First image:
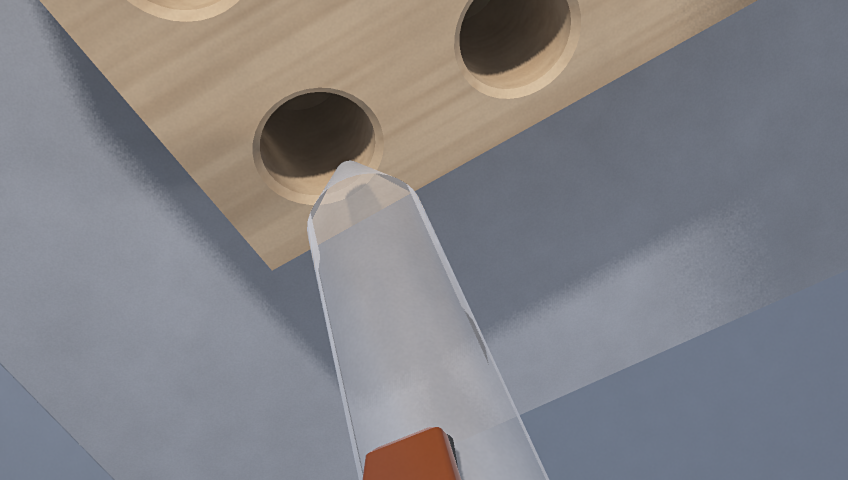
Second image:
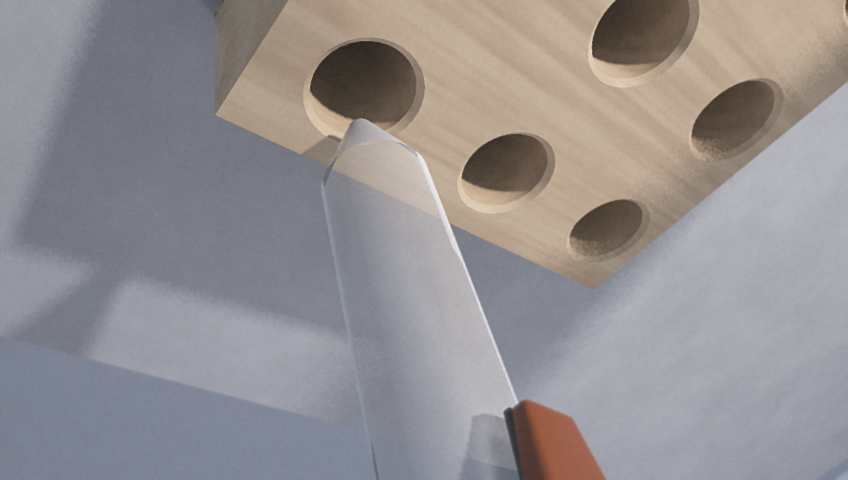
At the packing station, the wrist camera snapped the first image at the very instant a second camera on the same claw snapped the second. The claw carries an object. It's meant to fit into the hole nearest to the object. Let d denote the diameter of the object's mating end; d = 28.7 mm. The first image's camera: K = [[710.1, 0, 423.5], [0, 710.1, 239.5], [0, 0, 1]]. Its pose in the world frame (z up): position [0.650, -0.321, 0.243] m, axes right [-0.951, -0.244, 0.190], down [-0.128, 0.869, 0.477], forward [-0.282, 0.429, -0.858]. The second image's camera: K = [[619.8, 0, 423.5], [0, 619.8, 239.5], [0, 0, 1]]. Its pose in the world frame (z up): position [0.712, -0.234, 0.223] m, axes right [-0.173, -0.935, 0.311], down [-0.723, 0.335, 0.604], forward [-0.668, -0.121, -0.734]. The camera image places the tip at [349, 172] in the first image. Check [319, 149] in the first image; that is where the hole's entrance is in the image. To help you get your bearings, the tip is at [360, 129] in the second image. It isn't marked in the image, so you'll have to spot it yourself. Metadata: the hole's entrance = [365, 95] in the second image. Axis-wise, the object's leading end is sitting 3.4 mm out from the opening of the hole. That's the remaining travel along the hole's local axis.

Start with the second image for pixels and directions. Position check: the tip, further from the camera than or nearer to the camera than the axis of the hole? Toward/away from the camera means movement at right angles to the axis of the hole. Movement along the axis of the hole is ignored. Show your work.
The second image: tip at [360, 129], hole at [365, 95]
The first image: tip at [349, 172], hole at [319, 149]
Let g be the gap along the axis, d the offset away from the second image's camera, and s the offset to the right in the second image
s ≈ -4.2 mm
In the second image it looks 8.8 mm out along the axis: 0.54 g + 0.84 d + 0.02 s = 8.8
In the first image it looks 5.9 mm across the axis (right is positive): 0.92 d + 0.4 s = 5.9
Solving: g = 3.6 mm, d = 8.2 mm
Answer: further

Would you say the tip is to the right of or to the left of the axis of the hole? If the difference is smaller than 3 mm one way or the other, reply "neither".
left
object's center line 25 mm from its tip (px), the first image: [366, 223]
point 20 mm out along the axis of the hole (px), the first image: [330, 187]
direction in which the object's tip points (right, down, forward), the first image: [-0.25, -0.57, 0.78]
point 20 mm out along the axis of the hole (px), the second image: [378, 135]
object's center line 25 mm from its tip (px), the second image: [375, 183]
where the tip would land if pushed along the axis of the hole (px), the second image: [358, 122]
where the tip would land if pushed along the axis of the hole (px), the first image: [347, 166]

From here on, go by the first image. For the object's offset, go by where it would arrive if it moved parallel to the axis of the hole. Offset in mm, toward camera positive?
-7.4 mm
